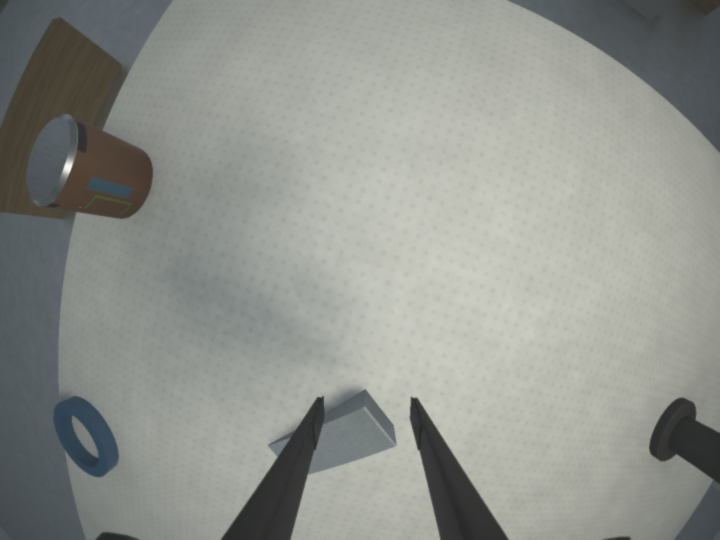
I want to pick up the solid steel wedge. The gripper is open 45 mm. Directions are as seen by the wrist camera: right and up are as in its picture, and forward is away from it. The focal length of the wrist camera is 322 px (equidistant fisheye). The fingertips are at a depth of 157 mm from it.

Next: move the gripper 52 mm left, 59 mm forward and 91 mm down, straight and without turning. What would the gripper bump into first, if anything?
Nothing
